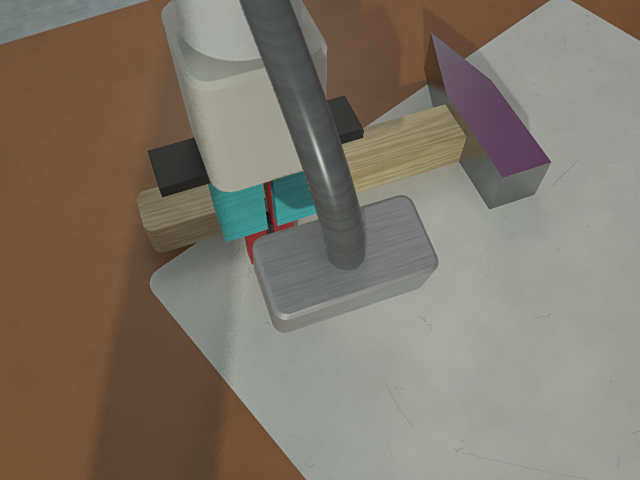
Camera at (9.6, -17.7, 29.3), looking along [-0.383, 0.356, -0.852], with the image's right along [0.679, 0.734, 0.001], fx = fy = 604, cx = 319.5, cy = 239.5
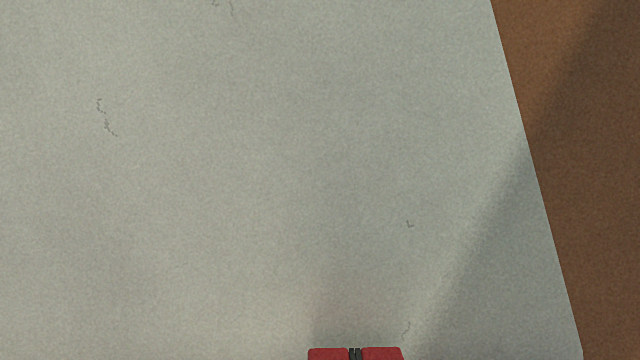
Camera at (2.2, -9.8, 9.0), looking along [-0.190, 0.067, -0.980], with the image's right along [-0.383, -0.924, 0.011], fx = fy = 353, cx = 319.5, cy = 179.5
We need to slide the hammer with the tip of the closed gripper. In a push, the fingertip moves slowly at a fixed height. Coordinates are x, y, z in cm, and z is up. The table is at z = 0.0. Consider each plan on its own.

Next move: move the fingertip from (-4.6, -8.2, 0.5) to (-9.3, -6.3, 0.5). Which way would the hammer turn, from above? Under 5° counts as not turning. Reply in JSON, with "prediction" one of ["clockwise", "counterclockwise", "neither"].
{"prediction": "clockwise"}

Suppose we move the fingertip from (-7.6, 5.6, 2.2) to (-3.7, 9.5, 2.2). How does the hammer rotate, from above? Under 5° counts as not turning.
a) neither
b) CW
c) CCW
b

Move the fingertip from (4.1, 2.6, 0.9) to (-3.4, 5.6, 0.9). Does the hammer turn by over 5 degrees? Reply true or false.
false

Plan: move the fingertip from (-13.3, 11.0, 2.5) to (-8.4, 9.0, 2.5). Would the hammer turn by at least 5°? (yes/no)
no

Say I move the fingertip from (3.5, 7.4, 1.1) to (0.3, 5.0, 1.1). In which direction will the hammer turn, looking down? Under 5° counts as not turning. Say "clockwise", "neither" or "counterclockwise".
clockwise

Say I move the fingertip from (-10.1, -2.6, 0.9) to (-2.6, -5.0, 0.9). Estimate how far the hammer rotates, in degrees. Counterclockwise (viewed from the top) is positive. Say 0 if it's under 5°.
32

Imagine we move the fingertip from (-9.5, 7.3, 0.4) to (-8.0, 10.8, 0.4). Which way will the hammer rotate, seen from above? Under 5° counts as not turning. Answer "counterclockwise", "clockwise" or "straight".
clockwise

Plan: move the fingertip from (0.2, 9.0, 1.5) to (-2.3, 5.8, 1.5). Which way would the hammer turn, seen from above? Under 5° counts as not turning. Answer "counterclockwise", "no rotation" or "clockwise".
no rotation
